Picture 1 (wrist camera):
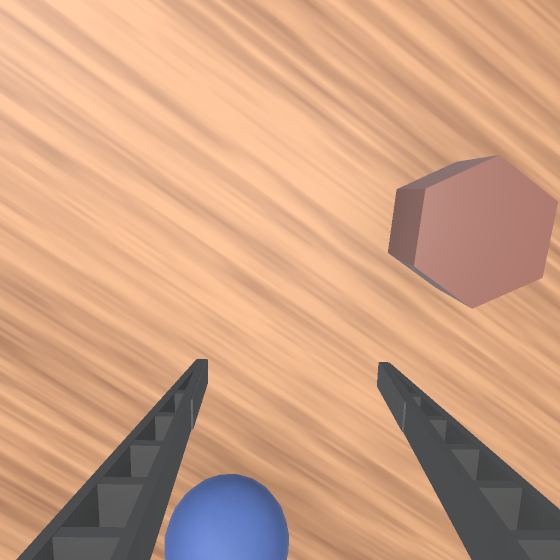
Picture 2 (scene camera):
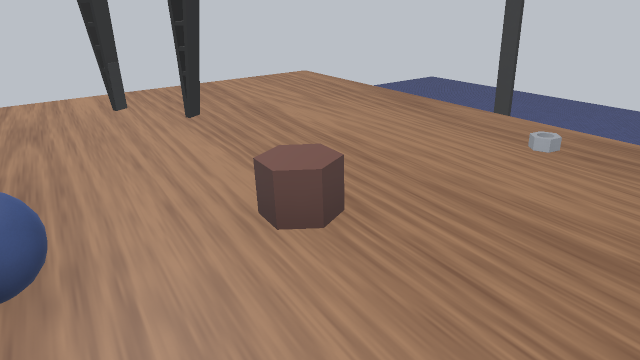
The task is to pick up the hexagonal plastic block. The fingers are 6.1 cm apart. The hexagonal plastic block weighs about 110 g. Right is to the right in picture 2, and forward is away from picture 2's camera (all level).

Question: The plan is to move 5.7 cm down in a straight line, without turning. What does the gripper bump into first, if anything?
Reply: Nothing
